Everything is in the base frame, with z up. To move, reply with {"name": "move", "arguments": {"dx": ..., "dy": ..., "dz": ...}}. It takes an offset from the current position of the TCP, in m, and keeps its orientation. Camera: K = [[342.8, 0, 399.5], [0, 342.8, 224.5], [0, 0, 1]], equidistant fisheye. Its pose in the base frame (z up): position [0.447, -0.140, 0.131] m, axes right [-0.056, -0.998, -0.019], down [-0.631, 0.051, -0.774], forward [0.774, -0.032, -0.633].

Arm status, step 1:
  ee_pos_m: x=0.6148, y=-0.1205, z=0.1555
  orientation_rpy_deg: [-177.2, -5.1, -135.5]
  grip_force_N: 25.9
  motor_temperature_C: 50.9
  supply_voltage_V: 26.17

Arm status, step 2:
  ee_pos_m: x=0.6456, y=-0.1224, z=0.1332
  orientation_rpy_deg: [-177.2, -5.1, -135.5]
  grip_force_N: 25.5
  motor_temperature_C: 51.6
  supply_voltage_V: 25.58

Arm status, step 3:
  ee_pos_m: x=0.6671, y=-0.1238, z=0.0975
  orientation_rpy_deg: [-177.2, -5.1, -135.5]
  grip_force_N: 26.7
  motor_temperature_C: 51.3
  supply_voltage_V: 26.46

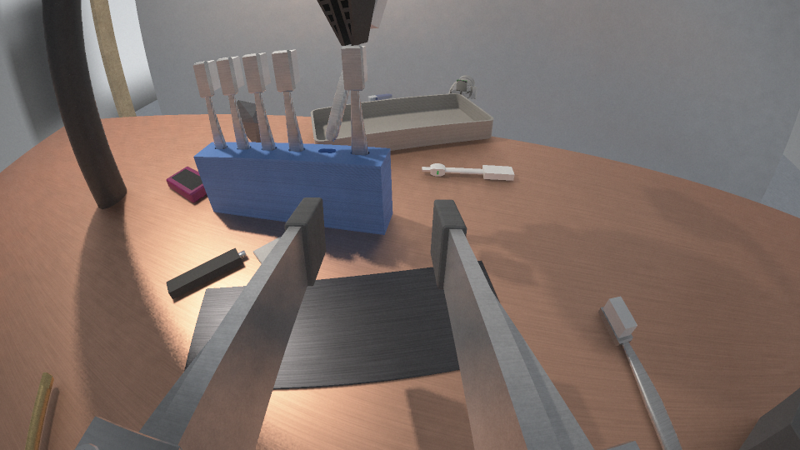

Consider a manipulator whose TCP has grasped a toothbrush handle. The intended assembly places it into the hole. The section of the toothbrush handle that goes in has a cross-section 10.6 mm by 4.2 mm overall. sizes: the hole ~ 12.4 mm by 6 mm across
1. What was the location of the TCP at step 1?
x=0.6148, y=-0.1205, z=0.1555
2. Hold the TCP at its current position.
{"name": "move", "arguments": {"dx": 0.0000, "dy": 0.0000, "dz": 0.0000}}
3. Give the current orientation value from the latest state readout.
[-177.2, -5.1, -135.5]
